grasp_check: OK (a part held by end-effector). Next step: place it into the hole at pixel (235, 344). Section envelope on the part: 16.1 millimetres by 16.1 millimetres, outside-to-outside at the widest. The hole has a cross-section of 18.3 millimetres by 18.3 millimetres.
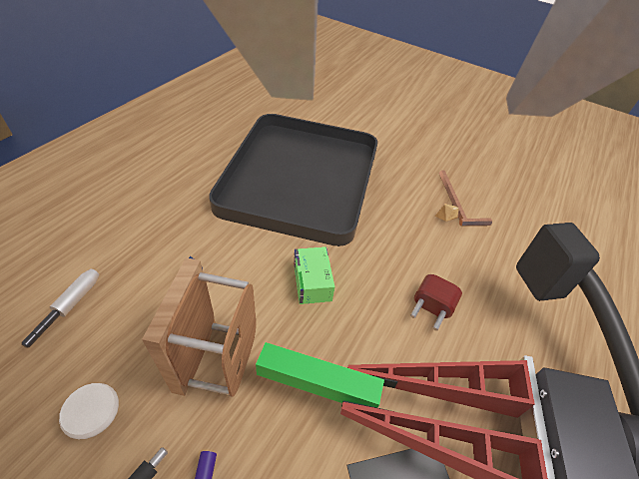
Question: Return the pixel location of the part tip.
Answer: (260, 358)

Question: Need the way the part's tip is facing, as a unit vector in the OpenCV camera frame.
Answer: [-0.96, -0.26, 0.14]

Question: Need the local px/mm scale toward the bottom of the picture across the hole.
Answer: 1.7

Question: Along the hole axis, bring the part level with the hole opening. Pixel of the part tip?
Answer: (240, 354)

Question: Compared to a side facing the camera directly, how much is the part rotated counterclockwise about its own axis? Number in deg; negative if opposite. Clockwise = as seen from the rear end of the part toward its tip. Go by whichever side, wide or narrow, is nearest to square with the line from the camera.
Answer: -23

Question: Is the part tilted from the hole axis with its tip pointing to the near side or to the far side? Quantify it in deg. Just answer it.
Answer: Far side, 3 degrees

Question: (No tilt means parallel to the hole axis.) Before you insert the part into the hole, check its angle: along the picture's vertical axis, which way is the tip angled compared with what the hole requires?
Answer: Up

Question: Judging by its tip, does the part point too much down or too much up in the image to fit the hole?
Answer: up

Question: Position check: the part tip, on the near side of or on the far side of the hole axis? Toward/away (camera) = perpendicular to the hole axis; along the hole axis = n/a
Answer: Far side

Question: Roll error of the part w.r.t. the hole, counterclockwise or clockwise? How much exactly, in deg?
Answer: Clockwise, 1 degree

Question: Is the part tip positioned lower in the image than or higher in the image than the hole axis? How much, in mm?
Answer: Lower, 5.2 mm

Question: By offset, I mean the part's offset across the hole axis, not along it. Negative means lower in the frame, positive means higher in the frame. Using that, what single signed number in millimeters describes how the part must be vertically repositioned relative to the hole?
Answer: +5.2 mm
